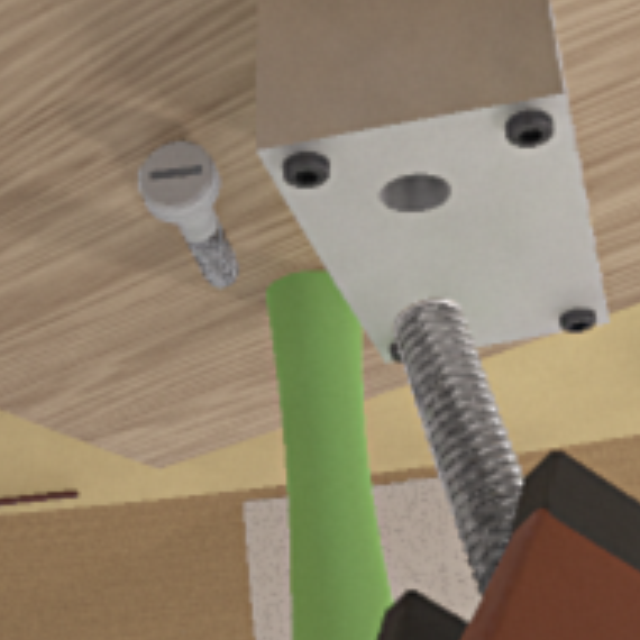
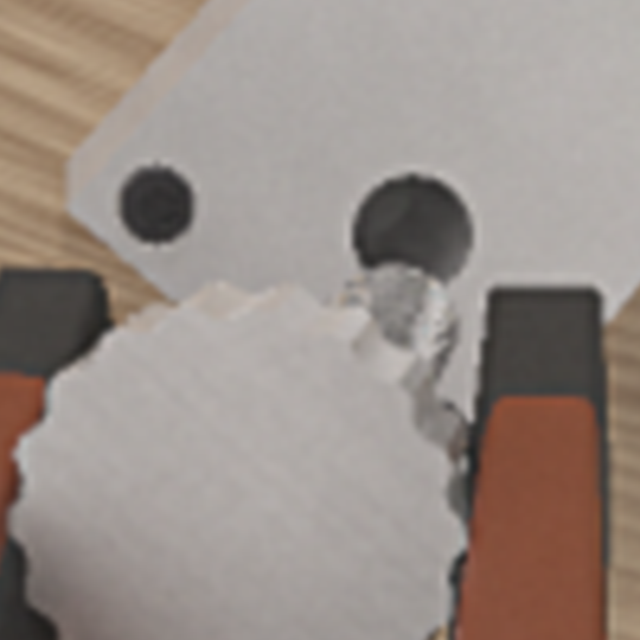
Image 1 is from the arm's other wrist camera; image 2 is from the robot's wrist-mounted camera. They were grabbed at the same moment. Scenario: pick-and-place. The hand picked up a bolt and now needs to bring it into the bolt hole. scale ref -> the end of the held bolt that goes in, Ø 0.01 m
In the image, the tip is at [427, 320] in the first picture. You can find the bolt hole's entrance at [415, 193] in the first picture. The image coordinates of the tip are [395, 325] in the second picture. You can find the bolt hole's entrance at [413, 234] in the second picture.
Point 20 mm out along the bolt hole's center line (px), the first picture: [428, 318]

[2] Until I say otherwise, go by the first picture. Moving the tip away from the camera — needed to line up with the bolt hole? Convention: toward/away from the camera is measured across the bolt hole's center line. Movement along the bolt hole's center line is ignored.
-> Yes

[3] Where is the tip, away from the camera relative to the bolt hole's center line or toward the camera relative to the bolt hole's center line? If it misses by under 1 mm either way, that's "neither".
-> Toward
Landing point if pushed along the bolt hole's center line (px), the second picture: [359, 280]
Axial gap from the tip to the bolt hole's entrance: 23.3 mm

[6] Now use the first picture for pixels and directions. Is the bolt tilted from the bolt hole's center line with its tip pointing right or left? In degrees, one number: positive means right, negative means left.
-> -9
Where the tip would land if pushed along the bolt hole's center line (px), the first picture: [412, 171]
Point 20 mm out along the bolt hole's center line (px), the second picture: [448, 267]
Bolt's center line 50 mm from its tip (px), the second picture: [278, 474]
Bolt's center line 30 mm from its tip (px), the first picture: [493, 512]

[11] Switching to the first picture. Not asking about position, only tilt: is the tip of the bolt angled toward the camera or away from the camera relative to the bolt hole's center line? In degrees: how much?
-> Away, 12 degrees

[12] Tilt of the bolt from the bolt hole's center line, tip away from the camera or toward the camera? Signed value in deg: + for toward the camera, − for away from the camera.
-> -12
